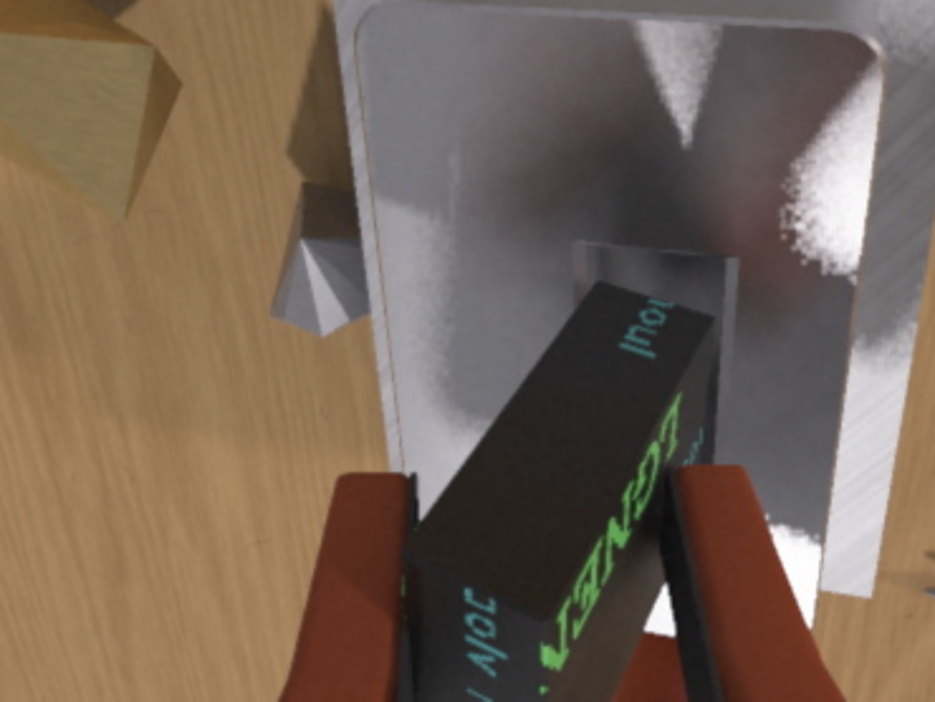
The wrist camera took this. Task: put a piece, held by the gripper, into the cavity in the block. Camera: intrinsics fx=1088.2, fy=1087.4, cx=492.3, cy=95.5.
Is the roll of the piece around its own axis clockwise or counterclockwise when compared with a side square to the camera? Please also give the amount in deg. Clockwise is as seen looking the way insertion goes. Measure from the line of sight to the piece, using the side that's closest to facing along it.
18° counterclockwise
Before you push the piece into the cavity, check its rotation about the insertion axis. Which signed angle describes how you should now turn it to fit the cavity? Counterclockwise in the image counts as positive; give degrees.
+2°
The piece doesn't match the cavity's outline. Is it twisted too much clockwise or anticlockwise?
clockwise
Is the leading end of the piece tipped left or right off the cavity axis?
Right
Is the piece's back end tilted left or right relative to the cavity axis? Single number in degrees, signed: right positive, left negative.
-15
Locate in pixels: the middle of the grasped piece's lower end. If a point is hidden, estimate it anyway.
[647, 405]
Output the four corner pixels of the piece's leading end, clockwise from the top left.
[601, 281], [712, 316], [690, 520], [591, 481]
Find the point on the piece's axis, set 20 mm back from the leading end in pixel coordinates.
[580, 522]
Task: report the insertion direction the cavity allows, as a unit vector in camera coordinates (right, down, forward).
[0.23, -0.46, 0.86]
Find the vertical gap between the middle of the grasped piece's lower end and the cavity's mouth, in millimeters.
5.3
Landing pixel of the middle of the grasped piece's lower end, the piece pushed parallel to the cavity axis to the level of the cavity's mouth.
[652, 375]
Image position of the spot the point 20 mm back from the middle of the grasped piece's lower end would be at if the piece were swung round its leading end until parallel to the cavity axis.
[627, 536]
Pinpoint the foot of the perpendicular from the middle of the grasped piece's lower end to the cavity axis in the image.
[646, 403]
